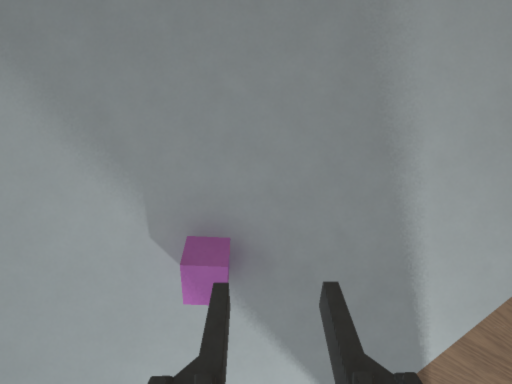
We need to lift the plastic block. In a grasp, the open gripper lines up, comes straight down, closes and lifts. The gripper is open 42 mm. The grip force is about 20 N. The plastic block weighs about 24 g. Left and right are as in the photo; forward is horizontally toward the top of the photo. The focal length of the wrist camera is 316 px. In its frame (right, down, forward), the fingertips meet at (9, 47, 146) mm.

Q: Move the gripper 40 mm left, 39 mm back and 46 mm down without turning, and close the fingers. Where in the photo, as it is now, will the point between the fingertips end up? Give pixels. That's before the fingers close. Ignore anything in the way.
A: (207, 276)

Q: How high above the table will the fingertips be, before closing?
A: 16 mm

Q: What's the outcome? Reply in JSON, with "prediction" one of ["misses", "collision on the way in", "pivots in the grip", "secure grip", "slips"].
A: {"prediction": "secure grip"}
